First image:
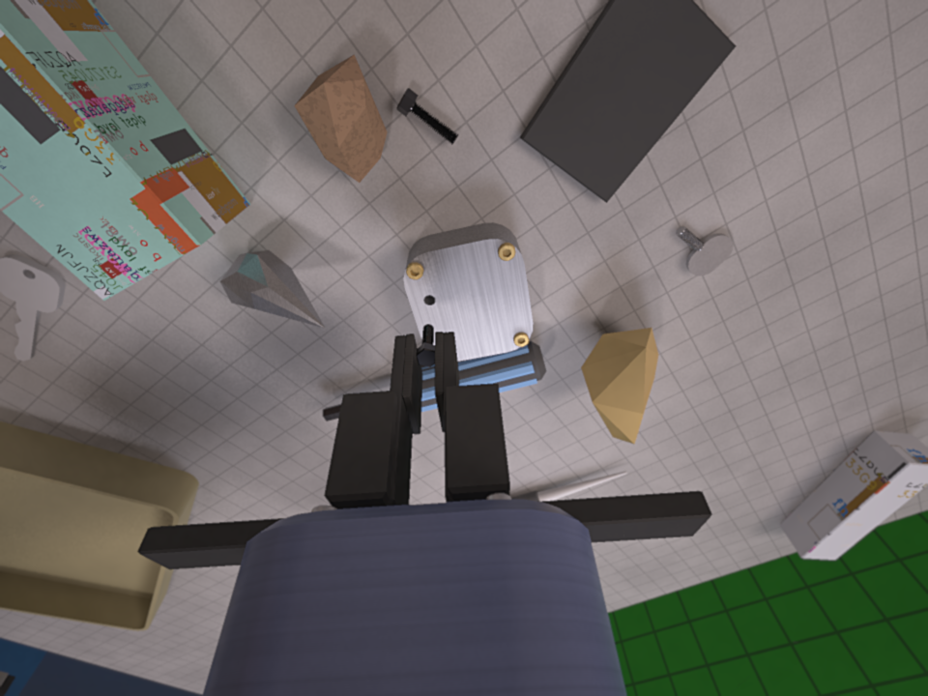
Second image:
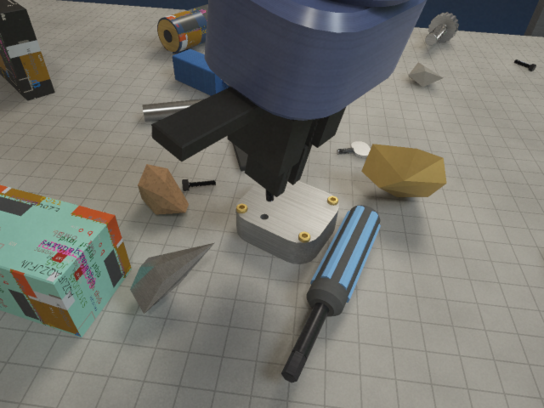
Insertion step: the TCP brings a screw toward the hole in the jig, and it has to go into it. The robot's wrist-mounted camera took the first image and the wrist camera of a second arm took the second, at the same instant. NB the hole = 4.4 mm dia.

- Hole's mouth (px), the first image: (429, 300)
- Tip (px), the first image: (428, 328)
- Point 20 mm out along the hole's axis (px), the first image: (427, 330)
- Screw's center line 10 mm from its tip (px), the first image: (427, 342)
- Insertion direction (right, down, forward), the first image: [-0.03, -0.58, 0.81]
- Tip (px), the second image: (270, 199)
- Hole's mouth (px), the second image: (264, 216)
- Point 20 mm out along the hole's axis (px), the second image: (265, 186)
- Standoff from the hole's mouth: 14 mm
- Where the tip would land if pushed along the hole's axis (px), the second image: (269, 220)
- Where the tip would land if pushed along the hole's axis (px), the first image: (430, 308)
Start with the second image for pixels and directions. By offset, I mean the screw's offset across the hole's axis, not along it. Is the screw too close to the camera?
Yes.
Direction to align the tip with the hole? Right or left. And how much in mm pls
2 mm left
